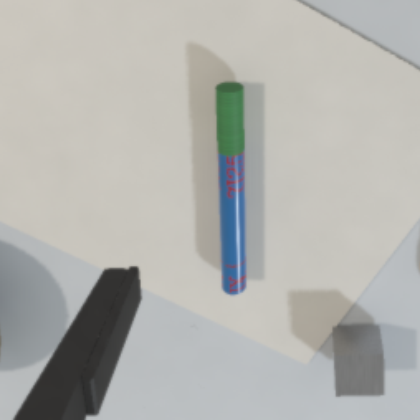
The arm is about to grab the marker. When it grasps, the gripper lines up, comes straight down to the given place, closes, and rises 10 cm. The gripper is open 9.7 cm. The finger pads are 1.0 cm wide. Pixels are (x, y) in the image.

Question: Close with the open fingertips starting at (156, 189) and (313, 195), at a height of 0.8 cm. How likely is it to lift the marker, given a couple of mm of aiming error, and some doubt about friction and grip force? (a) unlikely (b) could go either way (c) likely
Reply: c
